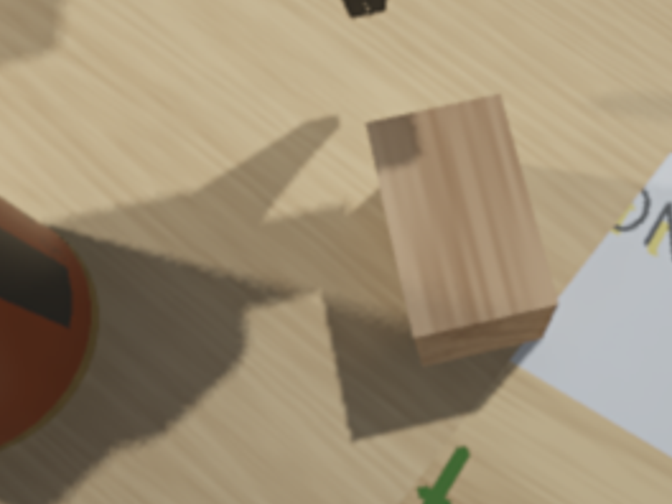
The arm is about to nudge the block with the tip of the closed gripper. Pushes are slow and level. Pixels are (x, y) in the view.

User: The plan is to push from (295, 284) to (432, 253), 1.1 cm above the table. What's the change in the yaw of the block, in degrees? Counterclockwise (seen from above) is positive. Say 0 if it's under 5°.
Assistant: 0
